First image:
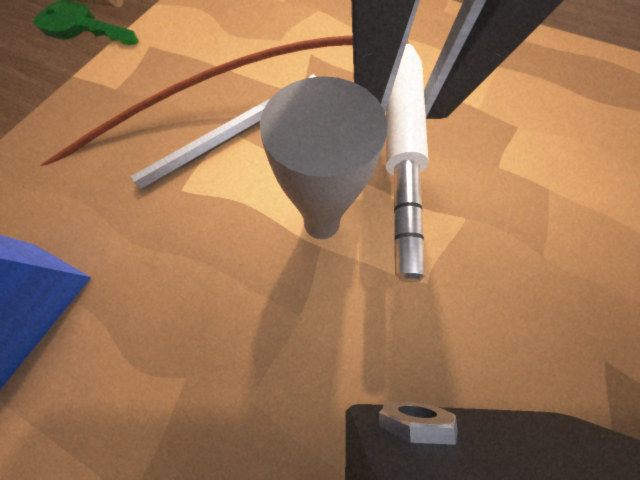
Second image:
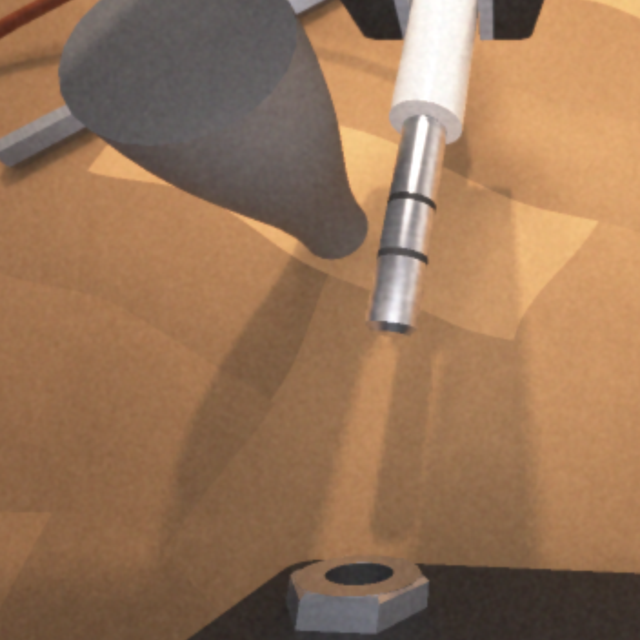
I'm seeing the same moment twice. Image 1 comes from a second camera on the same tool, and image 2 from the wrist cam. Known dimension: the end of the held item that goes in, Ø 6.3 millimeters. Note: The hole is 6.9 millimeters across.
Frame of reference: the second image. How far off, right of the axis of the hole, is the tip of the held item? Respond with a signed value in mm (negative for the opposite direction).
0.2
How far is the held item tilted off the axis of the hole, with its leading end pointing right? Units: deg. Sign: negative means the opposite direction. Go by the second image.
-3.1
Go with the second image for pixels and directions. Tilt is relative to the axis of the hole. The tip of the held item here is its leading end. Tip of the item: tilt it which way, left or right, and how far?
3.1° to the right
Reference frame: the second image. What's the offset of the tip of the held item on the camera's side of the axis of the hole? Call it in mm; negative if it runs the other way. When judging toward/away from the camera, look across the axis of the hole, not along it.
1.0
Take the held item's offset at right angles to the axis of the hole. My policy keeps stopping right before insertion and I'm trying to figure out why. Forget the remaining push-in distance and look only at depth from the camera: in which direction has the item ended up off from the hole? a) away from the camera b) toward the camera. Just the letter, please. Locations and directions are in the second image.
b
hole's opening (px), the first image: (417, 411)
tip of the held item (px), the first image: (410, 280)
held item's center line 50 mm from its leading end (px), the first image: (404, 106)
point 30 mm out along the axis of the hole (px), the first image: (404, 257)
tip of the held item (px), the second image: (389, 334)
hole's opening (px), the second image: (359, 573)
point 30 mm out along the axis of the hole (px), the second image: (392, 293)
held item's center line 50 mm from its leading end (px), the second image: (444, 17)
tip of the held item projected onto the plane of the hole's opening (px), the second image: (361, 577)
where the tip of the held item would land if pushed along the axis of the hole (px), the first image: (421, 413)
